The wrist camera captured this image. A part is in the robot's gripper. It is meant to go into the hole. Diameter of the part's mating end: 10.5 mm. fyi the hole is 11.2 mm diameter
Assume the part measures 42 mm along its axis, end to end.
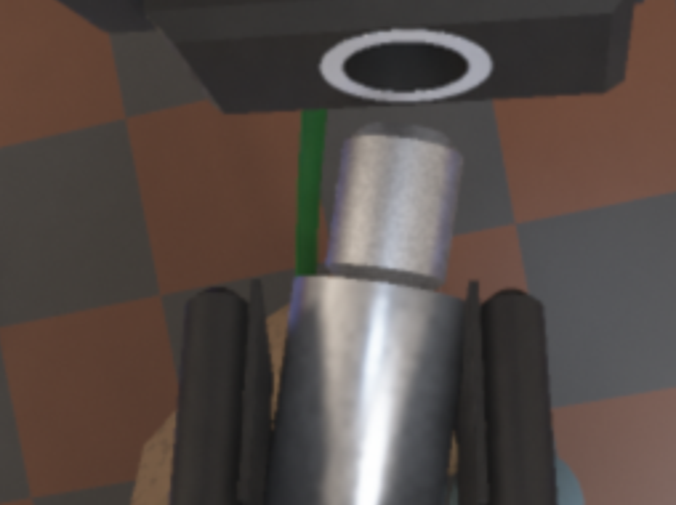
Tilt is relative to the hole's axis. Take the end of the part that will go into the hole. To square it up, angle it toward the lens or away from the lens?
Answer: Away from the lens
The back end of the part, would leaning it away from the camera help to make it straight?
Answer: No
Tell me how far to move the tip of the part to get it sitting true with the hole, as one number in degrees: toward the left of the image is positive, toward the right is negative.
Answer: 8°
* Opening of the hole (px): (405, 67)
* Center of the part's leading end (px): (405, 133)
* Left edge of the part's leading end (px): (364, 128)
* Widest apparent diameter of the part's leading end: 84 px
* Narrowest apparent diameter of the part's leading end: 19 px
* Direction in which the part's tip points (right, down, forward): [0.14, -0.99, 0.02]
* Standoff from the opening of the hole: 6.0 mm
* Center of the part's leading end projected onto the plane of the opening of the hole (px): (405, 68)
